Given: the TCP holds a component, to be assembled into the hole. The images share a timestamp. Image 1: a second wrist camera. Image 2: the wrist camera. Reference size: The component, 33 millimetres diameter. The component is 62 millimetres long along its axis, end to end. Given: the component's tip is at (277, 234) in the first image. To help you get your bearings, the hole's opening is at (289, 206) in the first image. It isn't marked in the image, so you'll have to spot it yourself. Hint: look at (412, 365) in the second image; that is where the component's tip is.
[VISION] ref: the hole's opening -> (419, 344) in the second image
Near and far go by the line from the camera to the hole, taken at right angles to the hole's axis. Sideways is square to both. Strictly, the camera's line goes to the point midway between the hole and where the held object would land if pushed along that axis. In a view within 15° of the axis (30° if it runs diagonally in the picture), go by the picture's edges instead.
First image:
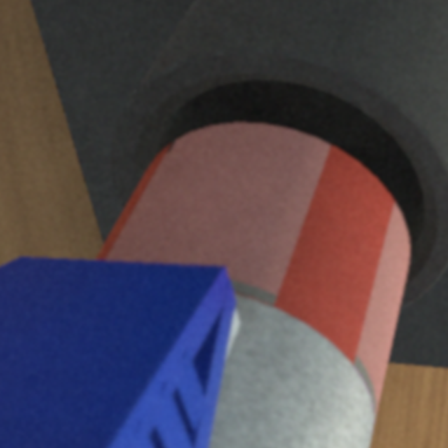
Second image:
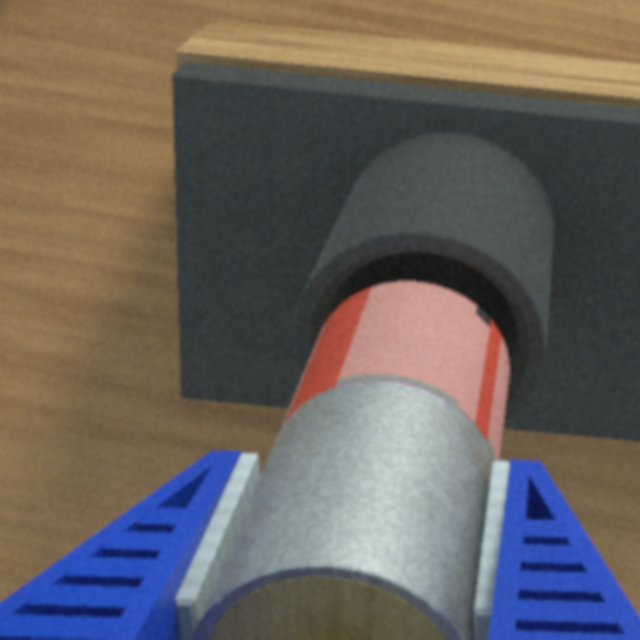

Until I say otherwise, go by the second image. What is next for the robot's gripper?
It's lined up and straight, so slide it straight in.
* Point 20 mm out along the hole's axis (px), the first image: (249, 314)
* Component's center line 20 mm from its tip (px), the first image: (233, 351)
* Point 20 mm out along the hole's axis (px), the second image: (400, 417)
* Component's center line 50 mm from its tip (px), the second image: (350, 601)
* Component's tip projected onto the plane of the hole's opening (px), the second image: (418, 344)
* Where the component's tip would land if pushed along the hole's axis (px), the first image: (288, 205)
